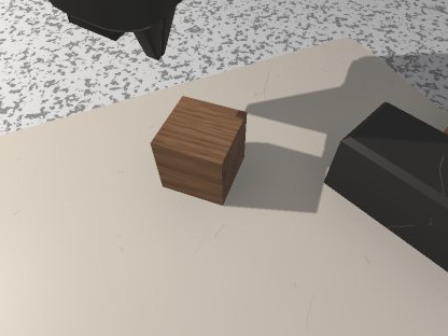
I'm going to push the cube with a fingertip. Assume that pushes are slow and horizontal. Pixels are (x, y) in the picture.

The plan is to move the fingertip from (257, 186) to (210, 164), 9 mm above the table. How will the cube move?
It slides along with almost no turn.
